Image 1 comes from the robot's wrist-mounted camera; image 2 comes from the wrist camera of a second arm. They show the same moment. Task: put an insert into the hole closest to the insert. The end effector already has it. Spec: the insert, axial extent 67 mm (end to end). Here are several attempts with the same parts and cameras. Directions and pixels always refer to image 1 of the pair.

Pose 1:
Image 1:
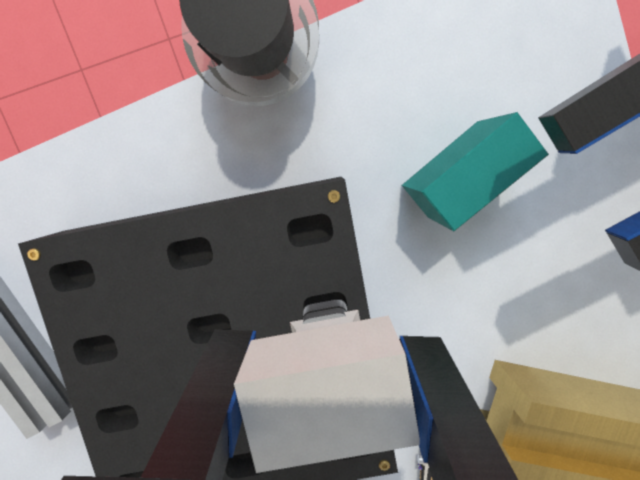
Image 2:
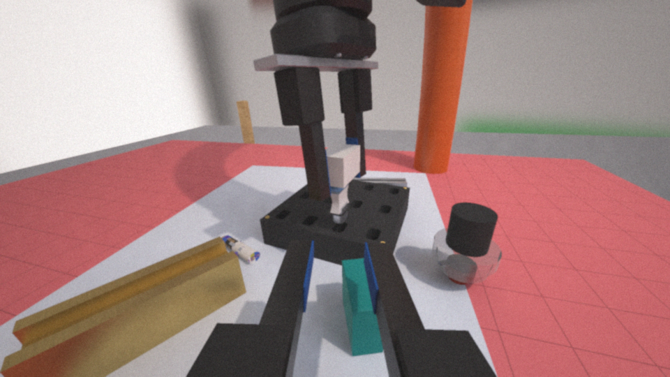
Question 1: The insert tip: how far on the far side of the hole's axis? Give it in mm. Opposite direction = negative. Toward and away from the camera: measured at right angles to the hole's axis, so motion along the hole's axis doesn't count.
0
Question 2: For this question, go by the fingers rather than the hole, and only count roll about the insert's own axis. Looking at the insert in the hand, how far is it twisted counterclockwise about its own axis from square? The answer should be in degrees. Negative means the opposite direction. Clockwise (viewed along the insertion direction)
12.9
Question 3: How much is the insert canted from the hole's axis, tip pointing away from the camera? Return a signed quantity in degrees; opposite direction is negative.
0.2
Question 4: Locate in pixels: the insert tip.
[325, 314]
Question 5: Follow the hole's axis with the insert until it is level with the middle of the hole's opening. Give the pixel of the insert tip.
[325, 306]

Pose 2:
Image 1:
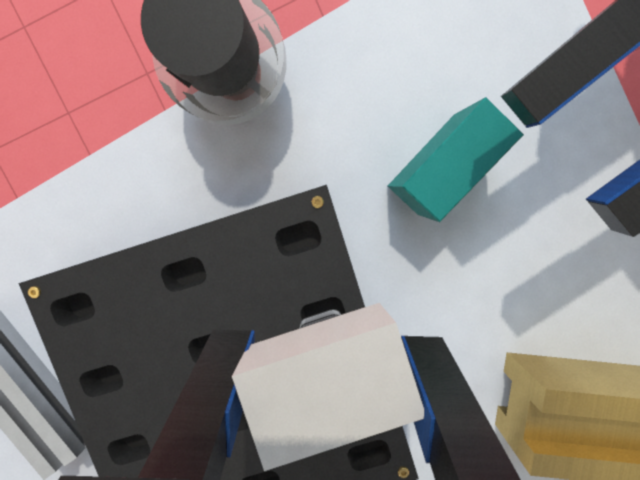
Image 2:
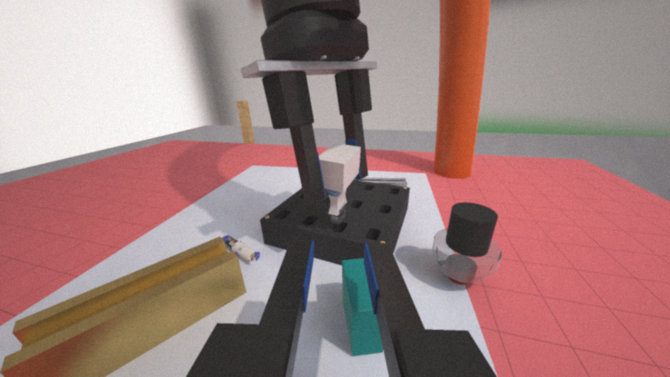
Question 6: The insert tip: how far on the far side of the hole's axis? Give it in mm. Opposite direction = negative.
3
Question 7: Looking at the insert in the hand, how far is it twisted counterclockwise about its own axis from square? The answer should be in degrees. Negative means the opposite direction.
20.0
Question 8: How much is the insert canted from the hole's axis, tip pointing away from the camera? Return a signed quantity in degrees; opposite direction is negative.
5.1
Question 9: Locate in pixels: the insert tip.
[322, 326]
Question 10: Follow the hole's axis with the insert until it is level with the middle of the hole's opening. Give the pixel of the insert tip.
[322, 320]

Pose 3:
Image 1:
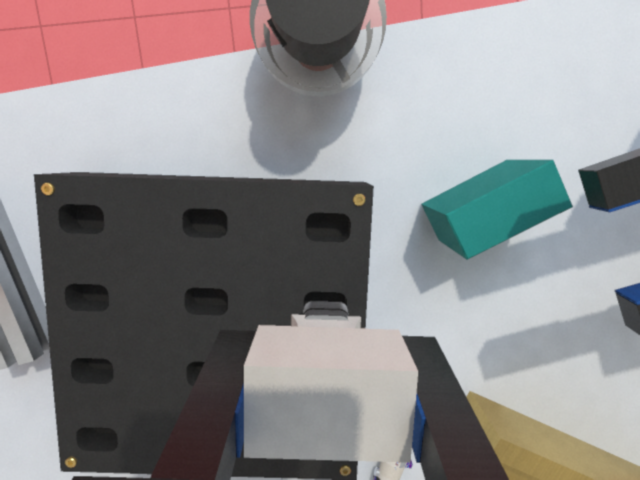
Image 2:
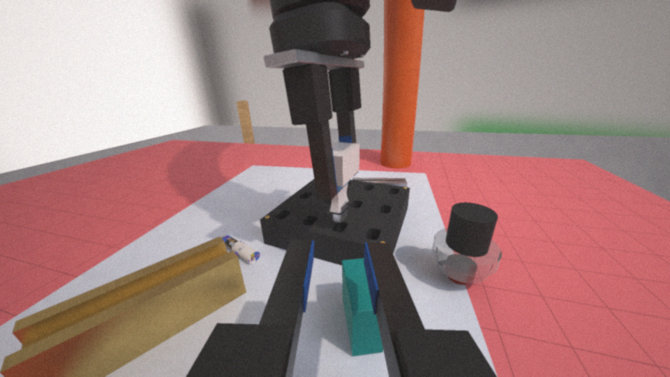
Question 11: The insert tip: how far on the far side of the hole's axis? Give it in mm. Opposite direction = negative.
0
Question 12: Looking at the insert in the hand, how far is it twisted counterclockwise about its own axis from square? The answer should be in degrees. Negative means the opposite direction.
0.0
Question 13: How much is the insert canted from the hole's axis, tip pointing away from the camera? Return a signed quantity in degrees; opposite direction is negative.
0.0
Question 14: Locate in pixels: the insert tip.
[325, 314]
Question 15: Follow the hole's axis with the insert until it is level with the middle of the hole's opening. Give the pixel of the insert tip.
[325, 305]
